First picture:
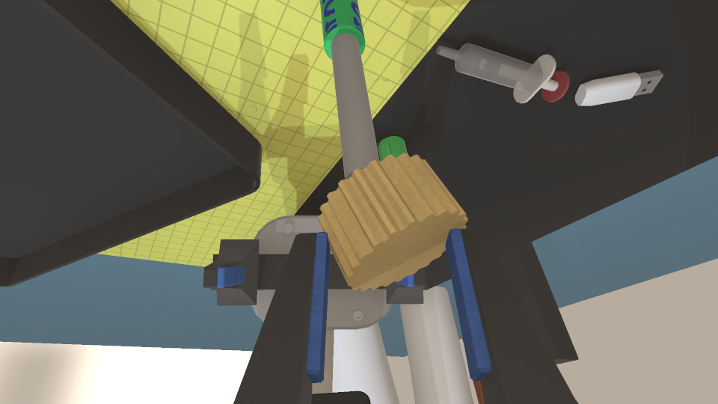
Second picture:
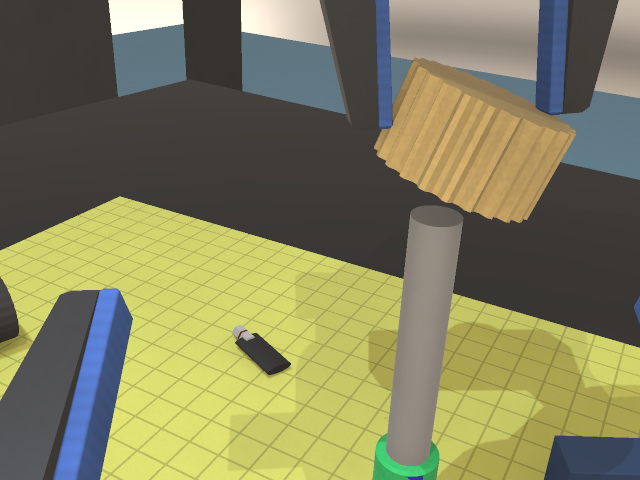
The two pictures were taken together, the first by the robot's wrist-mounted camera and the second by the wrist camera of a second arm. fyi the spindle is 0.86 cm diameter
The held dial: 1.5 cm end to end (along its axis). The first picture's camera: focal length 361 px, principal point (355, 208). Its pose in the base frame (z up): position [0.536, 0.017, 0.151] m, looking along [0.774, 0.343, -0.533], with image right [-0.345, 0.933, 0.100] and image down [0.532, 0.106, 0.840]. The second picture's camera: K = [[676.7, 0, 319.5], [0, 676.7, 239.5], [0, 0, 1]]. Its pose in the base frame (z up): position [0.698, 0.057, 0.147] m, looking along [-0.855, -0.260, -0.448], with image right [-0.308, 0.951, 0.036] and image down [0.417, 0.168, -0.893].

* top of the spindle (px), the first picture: (363, 180)
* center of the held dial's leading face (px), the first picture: (375, 198)
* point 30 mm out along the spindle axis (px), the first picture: (382, 310)
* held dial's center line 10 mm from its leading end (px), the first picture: (397, 235)
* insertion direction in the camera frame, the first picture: [-0.10, -0.84, 0.53]
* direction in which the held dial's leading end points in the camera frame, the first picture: [-0.43, -0.76, 0.49]
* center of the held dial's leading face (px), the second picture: (450, 179)
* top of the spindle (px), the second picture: (436, 215)
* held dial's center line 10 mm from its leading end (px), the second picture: (479, 122)
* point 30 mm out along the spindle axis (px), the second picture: (460, 25)
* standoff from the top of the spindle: 0.0061 m
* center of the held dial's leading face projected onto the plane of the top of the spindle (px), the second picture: (446, 213)
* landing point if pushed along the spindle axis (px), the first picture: (371, 176)
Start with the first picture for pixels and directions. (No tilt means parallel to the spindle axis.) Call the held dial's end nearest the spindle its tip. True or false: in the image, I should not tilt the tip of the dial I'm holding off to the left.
True
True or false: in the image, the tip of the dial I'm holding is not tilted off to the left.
False
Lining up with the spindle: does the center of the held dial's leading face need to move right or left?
left
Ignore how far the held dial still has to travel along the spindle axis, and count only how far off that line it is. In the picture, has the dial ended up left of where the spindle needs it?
No
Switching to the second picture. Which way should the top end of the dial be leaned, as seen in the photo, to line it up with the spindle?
Left
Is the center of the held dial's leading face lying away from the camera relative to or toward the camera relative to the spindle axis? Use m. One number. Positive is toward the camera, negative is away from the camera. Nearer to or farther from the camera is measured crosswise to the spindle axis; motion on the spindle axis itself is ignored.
-0.0014
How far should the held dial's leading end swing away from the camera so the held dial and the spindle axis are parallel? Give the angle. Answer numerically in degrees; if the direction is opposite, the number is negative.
5.6
